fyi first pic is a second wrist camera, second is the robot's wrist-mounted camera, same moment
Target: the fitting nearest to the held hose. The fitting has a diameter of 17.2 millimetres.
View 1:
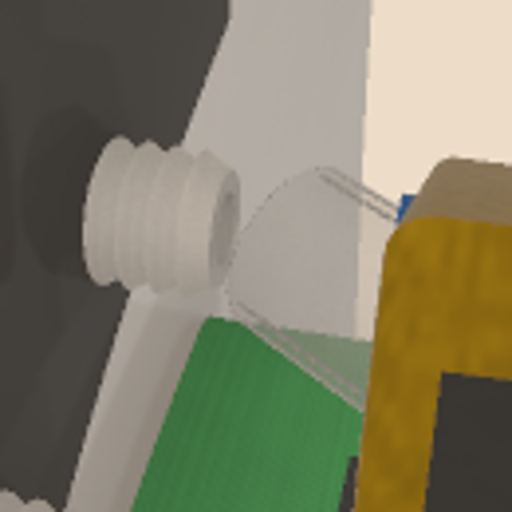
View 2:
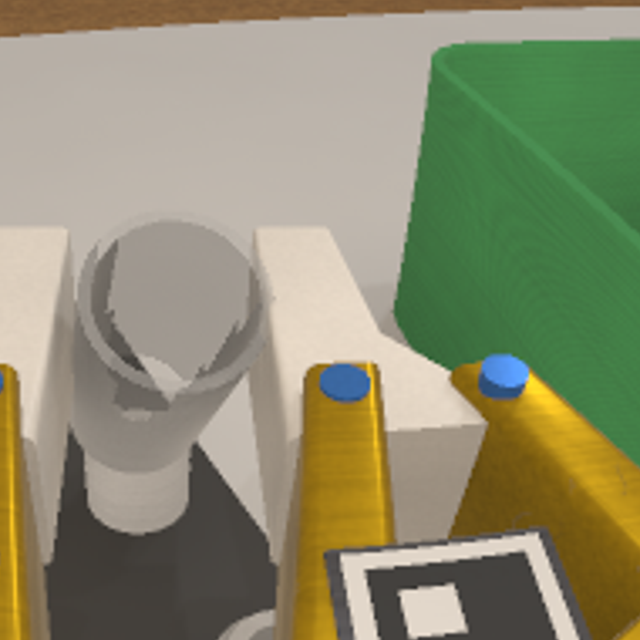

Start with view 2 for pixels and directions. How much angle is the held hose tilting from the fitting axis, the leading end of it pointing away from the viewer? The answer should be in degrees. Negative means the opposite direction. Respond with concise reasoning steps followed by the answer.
If it were straight, the held hose would be seen about 46° from end-on
It's seen about 15° from end-on
Its back end leans 46 - 15 = 31° toward the viewer, so its leading end points away from the viewer
=> 31

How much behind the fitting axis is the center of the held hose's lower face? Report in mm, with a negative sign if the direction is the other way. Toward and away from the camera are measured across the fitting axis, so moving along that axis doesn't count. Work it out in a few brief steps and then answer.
View 2: leading end at [135, 409], fitting at [136, 438]
View 1: leading end at [291, 247], fitting at [225, 229]
Let g be the gap along the axis, d the offset away from view 2's camera, and s the offset to the right in view 2
s ≈ -0.1 mm
In view 2 it looks 4.5 mm out along the axis: 0.69 g + 0.72 d = 4.5
In view 1 it looks 7.6 mm out along the axis: 0.97 g + 0.2 d + 0.13 s = 7.6
Solving: g = 8.2 mm, d = -1.6 mm
=> -1.6

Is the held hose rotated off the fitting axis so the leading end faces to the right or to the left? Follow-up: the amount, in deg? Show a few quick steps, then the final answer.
Leading end at [135, 409]
30 mm back along its center line: [158, 347]
If it were straight, that would be at [131, 244]
The difference has a component of 23.8 px to the right
At about 8.02 px/mm, that's 23.8 / 8.02 = 3.0 mm
Its back end leans asin(3.0 / 30) = 6° that way, so its leading end points to the left
=> 6° left

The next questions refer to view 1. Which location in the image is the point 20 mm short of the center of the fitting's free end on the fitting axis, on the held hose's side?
[397, 253]

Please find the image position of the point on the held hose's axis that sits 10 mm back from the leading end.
[358, 292]

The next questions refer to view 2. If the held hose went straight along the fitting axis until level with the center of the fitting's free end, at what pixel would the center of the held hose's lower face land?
[136, 445]

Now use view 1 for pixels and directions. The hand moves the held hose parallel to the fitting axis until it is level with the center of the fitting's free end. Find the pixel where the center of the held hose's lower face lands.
[221, 236]

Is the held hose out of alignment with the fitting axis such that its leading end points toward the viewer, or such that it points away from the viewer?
away

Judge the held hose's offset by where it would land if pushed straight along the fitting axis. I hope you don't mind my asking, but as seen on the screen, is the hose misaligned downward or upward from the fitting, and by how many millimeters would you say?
Downward, 0.9 mm
